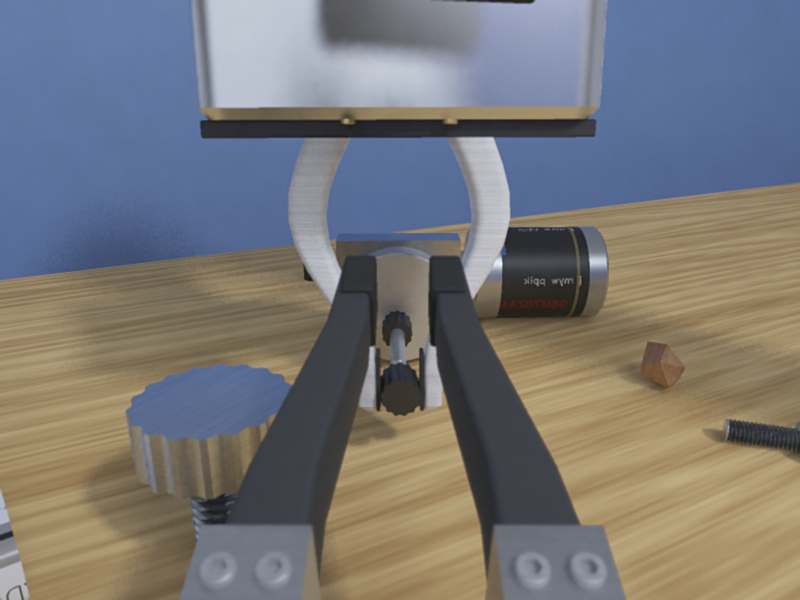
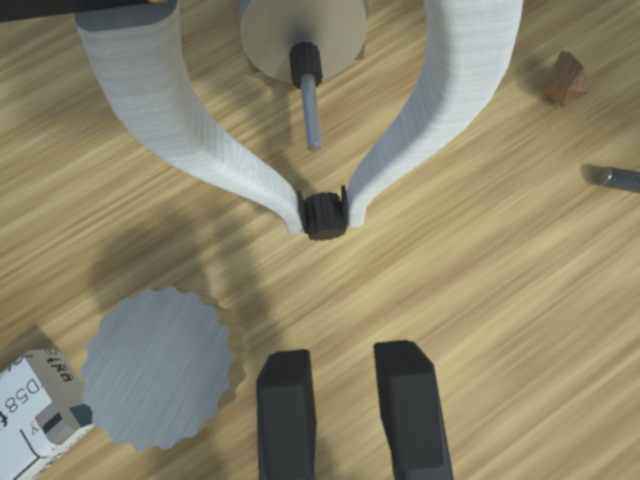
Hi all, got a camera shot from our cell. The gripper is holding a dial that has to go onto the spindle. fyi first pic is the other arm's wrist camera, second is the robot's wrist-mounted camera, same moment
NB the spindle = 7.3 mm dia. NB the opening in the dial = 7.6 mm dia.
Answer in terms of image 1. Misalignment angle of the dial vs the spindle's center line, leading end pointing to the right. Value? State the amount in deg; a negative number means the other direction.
-2
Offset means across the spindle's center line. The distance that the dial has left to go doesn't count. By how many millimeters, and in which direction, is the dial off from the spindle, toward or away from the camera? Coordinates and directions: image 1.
8.2 mm toward the camera
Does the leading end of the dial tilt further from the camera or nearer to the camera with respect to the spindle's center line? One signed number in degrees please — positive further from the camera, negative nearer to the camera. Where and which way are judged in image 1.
0
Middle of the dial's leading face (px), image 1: [399, 379]
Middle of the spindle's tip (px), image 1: [397, 367]
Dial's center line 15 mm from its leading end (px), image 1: [401, 397]
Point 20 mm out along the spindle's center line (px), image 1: [398, 388]
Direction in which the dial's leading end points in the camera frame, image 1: [-0.06, -0.32, 0.95]
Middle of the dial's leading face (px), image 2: [321, 199]
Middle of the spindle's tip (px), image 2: [315, 148]
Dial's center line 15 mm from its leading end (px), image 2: [327, 234]
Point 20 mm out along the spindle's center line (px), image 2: [319, 188]
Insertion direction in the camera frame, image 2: [-0.11, -0.96, 0.26]
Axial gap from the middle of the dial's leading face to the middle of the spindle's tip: 28.4 mm
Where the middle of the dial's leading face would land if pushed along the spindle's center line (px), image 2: [314, 139]
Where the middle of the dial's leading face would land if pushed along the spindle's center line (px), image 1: [398, 351]
